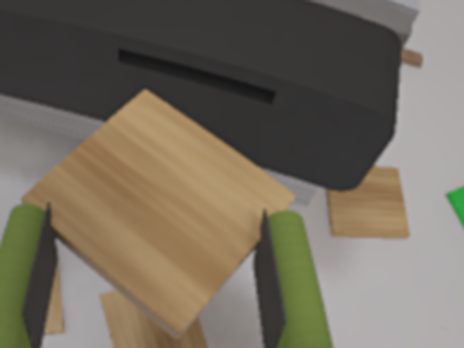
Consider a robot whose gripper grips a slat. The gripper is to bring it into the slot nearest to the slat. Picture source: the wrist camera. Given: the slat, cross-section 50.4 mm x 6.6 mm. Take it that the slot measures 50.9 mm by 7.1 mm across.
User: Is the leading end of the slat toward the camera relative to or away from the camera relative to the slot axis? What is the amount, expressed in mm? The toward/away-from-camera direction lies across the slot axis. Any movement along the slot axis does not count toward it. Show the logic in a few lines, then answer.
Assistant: Leading end at (216, 145), slot at (195, 75)
Gap along the axis ≈ 28.0 mm
Pushed straight in, it lands at (240, 71)
Its miss has a component of 19.0 px toward the camera
Scale that way ≈ 2.1 px/mm
Offset = 19.0 / 2.1 = 9.0 mm
=> 9.0 mm toward
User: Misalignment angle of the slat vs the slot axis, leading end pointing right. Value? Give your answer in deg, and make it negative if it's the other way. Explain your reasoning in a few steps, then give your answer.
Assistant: Leading end at (216, 145)
30 mm back along its center line: (142, 219)
If it were straight, that would be at (183, 244)
The difference has a component of 46.6 px left
At about 4.1 px/mm, that's 46.6 / 4.1 = 11.4 mm
Its tail end leans asin(11.4 / 30) = 22° that way, so its leading end points right
=> +22
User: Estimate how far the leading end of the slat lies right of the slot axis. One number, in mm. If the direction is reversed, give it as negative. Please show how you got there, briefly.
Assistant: Leading end at (216, 145), slot at (195, 75)
Gap along the axis ≈ 28.0 mm
Pushed straight in, it lands at (240, 71)
Its miss has a component of 41.1 px right
Scale that way ≈ 3.31 px/mm
Offset = 41.1 / 3.31 = 12.4 mm
=> +12.4
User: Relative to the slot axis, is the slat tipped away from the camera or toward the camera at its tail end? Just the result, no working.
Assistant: Toward
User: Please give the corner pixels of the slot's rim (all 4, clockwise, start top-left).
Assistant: (117, 48), (276, 91), (272, 105), (118, 62)
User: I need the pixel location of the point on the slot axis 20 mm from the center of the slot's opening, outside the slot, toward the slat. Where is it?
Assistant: (176, 125)
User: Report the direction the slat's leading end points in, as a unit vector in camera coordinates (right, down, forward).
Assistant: [0.65, -0.67, 0.35]
